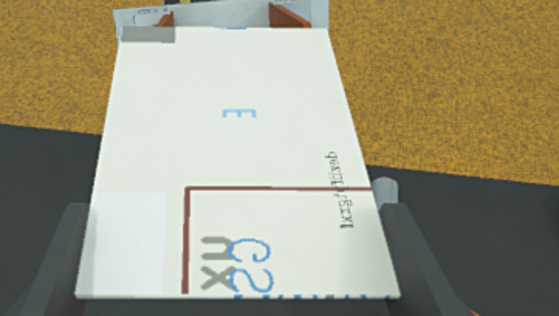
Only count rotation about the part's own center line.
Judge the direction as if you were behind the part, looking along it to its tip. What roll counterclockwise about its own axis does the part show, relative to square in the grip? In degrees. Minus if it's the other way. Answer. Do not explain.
-1
